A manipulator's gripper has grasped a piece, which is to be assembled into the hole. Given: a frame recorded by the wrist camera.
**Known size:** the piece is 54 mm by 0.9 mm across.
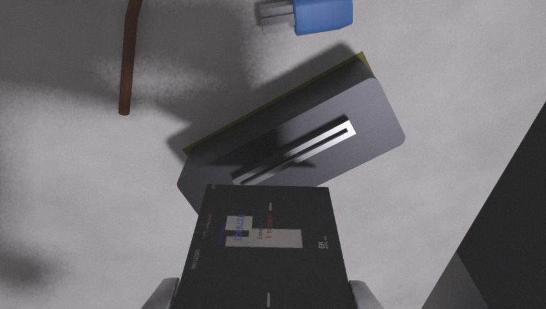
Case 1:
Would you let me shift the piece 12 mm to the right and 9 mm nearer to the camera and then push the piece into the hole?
No. Twist the piece 30.9° anticlockwise, as seen from its rear end. Then make that move, and slide it straight in.
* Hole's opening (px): [292, 157]
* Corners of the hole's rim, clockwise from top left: [242, 181], [343, 129], [345, 132], [243, 183]
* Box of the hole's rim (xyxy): [242, 129, 345, 183]
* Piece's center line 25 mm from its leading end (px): [266, 217]
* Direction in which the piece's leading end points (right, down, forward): [0.01, -0.43, 0.90]
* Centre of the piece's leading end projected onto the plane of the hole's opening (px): [268, 176]
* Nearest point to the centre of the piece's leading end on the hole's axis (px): [293, 166]
